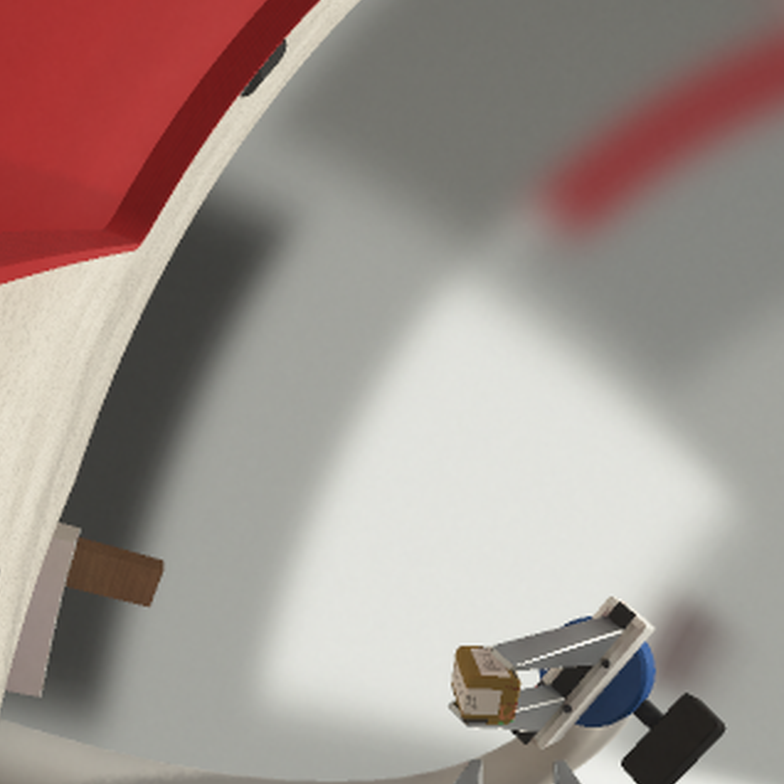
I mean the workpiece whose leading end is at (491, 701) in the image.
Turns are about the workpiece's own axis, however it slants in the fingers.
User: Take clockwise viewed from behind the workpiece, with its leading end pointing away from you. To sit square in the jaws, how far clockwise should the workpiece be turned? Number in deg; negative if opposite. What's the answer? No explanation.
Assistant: -28.7

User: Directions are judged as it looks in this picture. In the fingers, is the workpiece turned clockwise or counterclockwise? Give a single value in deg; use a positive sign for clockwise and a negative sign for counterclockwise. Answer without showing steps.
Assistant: -28.7

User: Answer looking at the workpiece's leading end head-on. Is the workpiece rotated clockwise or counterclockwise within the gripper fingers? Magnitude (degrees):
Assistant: Counterclockwise, 28.7°

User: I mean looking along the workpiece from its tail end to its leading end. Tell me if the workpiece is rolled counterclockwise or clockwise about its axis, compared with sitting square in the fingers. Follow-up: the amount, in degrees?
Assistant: Clockwise, 28.7°
